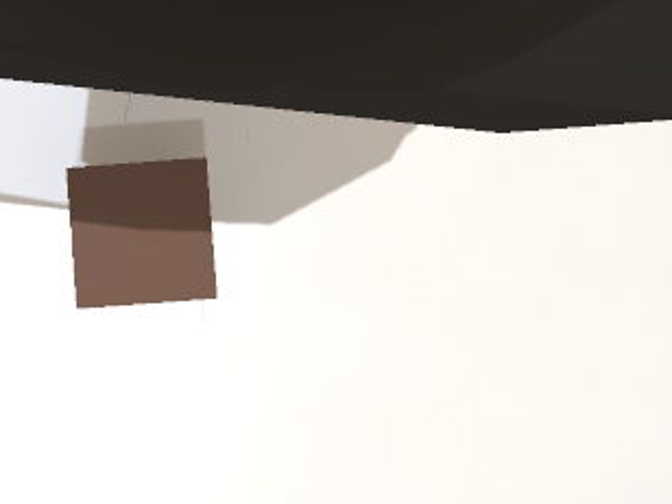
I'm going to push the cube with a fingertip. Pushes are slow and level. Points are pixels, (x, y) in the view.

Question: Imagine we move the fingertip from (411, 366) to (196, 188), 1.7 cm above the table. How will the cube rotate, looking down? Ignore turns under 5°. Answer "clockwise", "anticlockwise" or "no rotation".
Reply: anticlockwise
